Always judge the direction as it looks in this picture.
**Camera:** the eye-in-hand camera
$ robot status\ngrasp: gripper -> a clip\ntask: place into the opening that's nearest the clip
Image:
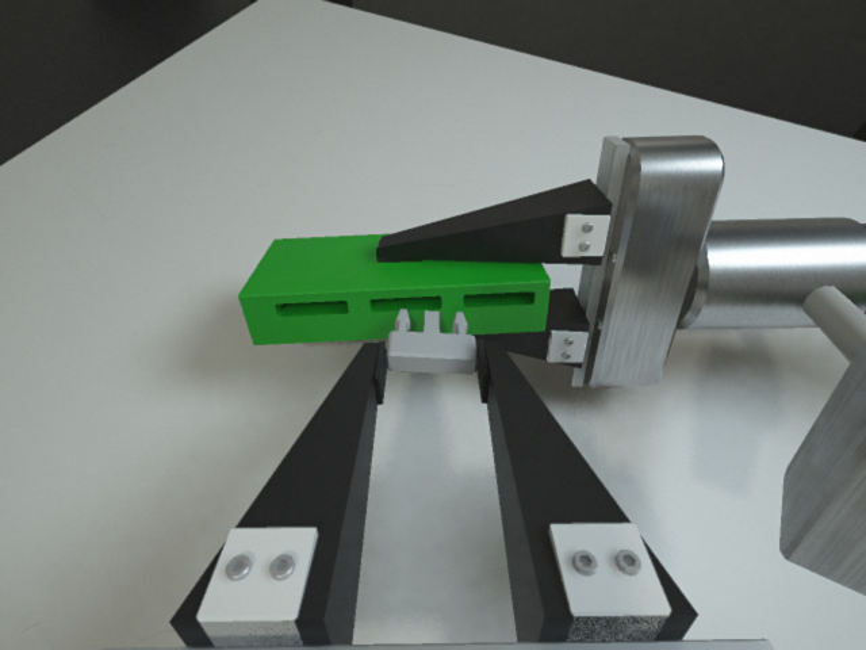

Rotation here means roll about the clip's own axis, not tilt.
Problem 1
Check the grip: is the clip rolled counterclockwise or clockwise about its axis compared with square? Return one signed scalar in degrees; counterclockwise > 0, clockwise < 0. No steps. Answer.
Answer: -4
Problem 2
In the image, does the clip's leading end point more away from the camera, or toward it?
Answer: away
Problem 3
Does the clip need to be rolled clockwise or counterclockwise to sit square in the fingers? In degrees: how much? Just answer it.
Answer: counterclockwise, 4°
